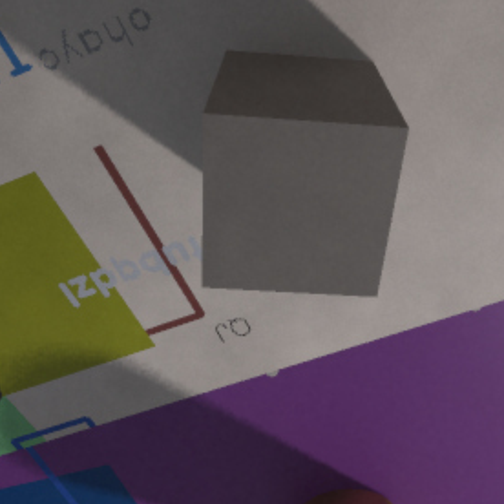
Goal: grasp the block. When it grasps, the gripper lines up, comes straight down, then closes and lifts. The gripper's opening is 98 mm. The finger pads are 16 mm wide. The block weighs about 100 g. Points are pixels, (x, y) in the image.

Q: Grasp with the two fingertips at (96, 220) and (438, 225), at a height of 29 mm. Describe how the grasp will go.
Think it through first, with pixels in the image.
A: Way in: clear.
The fingers overlap it by 26 mm from their tips.
Width at the pads: 44 mm
Once gripped, the pads press on it head-on.
Weight: about 100 g
Center of mass: (295, 163), 20 mm horizontally from the middle of where it's gripped
The pads can hold that.
Answer: It's held firmly, and lifts cleanly.
